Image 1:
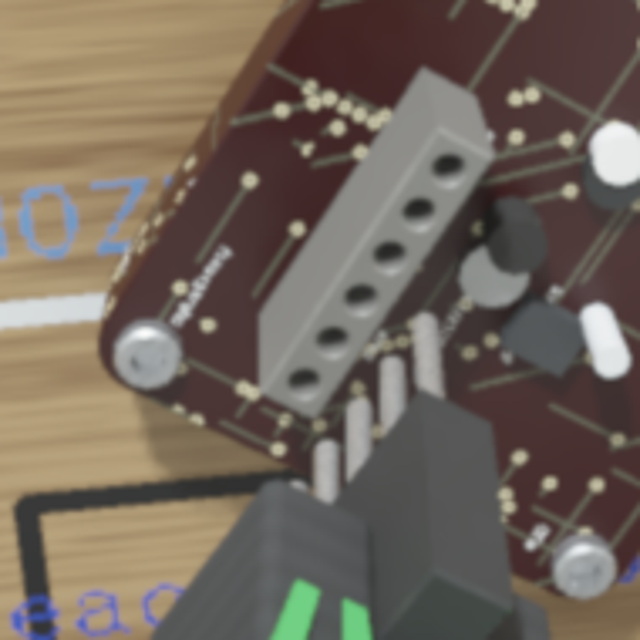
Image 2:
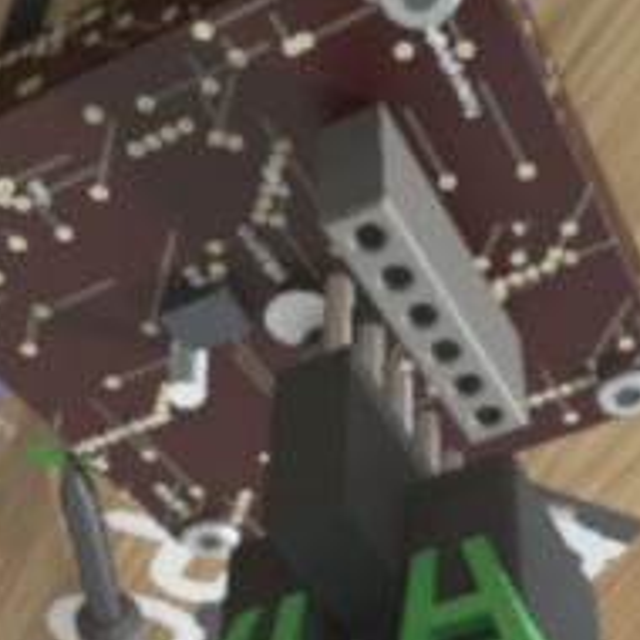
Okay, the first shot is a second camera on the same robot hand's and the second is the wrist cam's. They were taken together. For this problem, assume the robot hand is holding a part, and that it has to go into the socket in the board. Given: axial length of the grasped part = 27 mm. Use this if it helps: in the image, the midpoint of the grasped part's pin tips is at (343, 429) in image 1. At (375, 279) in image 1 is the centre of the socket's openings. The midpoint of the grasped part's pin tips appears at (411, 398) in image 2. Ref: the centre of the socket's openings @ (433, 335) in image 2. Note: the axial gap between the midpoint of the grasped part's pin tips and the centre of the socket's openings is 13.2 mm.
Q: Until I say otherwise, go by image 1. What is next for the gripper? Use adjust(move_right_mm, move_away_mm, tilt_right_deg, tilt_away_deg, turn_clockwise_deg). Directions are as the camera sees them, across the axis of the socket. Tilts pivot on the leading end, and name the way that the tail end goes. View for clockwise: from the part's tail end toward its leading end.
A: adjust(4.2, -4.9, 4, -5, 0)
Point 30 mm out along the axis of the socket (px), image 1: (409, 526)
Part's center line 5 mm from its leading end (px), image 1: (343, 477)
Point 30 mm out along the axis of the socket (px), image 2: (451, 604)
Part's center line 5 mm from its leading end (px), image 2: (411, 440)
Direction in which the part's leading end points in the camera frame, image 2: [0.00, -0.80, 0.60]
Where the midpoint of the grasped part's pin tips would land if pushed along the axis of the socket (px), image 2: (405, 286)
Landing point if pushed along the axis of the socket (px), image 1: (335, 331)
